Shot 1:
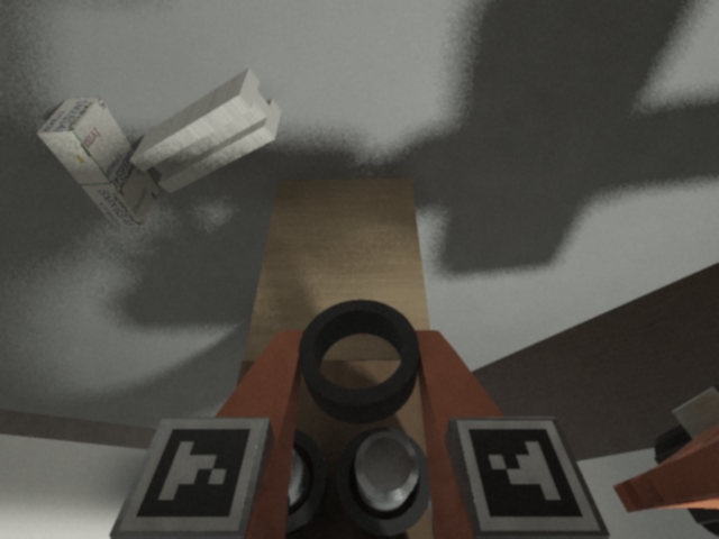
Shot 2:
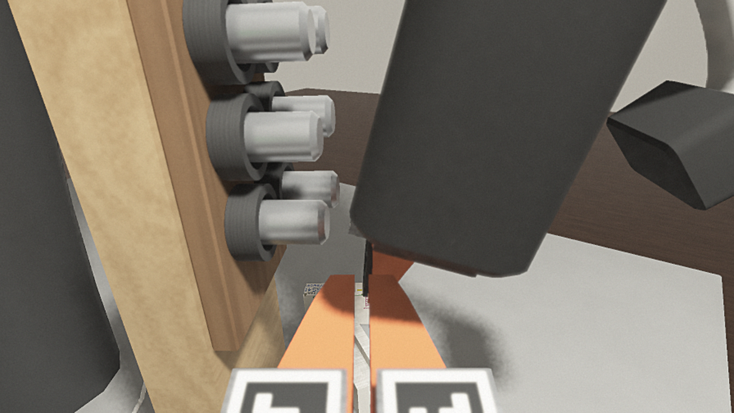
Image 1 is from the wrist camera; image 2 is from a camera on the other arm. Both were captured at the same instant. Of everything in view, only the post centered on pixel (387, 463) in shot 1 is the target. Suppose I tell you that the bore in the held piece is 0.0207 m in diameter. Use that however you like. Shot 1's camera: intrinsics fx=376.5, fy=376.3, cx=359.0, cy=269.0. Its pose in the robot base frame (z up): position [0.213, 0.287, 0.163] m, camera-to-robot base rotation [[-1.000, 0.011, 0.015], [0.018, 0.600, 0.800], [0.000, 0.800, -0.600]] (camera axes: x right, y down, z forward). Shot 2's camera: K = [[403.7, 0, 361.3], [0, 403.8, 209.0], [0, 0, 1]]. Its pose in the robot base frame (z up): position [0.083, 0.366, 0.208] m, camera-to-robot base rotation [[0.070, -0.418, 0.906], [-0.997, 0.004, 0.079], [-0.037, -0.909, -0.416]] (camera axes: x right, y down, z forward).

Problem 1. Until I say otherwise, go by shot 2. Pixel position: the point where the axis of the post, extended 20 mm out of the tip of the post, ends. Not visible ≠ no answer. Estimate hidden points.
[384, 222]

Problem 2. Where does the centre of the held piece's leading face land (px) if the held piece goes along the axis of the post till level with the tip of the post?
[333, 259]

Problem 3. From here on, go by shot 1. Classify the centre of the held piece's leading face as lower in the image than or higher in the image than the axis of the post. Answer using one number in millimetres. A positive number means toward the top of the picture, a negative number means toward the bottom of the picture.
19.2

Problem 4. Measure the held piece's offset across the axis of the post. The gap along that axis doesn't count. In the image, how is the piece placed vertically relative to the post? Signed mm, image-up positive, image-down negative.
+19.2 mm

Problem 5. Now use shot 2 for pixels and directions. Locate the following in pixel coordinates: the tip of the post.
[327, 222]

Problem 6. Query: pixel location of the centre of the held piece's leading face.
[365, 259]

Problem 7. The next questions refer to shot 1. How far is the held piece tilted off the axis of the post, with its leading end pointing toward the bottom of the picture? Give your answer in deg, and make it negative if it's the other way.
7

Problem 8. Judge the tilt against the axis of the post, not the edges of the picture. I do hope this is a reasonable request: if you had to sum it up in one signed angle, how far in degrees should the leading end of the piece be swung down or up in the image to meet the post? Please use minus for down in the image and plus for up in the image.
+7°

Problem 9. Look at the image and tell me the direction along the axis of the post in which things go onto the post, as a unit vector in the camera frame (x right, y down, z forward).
[0.02, 0.60, 0.80]

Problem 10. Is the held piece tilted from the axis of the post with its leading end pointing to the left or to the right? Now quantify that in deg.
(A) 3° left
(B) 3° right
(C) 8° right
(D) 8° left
B

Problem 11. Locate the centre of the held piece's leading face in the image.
[361, 369]

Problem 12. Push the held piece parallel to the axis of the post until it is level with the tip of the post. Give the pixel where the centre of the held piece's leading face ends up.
[361, 386]

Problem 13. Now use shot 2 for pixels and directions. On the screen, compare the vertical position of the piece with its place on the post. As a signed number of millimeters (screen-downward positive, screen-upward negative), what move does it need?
-13.7 mm

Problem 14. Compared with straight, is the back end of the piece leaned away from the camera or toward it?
Away from the camera

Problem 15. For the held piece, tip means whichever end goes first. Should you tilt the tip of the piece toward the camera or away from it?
away
